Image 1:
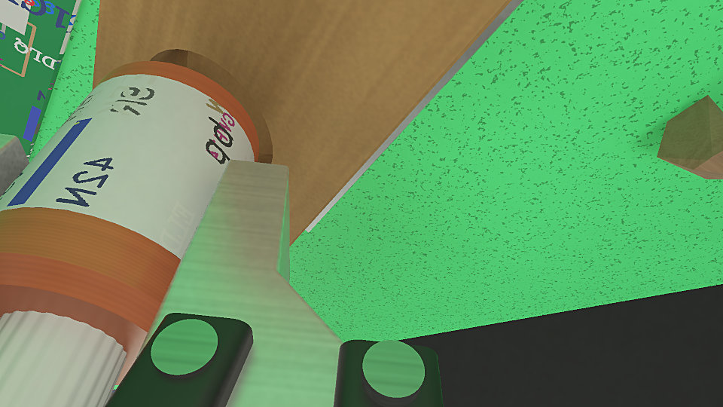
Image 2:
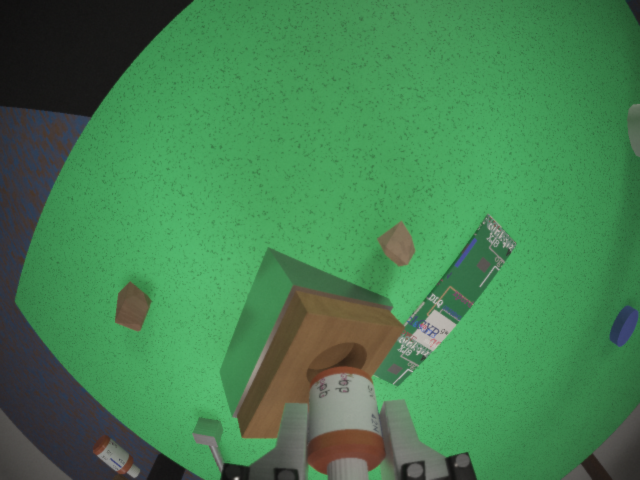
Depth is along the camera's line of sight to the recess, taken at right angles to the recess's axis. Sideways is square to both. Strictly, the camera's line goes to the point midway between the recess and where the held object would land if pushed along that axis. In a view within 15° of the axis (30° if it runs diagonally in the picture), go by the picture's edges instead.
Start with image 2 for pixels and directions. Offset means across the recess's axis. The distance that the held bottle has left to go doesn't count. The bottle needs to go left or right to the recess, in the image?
Right
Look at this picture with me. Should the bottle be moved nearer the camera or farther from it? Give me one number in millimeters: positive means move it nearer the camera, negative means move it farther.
+3.2 mm
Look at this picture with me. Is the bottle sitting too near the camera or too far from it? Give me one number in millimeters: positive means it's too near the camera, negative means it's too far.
-3.2 mm
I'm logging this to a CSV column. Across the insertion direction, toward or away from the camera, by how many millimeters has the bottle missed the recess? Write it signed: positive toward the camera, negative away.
-3.2
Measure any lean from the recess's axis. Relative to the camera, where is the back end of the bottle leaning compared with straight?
Toward the camera
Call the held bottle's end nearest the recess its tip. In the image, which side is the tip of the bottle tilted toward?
Right
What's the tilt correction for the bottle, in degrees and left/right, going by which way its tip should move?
18.6° left
